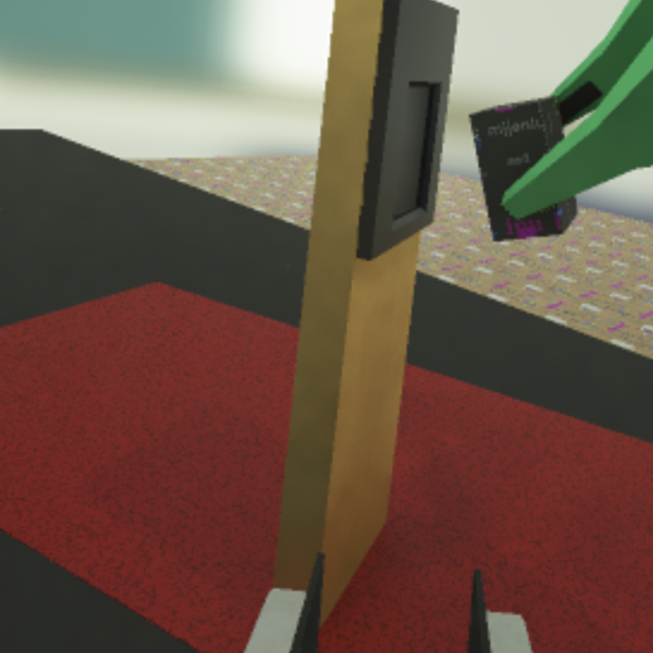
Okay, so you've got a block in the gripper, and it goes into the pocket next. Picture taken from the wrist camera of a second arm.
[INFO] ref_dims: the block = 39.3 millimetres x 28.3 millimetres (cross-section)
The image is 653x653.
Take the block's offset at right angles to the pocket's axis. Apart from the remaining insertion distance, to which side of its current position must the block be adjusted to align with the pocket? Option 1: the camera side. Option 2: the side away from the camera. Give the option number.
2

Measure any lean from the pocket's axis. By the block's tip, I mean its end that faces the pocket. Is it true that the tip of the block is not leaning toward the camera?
Yes

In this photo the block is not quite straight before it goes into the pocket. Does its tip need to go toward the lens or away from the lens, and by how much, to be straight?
Toward the lens, 6.3°

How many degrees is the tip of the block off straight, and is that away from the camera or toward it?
6.3°, away from the camera

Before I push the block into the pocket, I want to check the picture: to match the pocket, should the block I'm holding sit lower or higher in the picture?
higher

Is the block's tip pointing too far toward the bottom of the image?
Yes
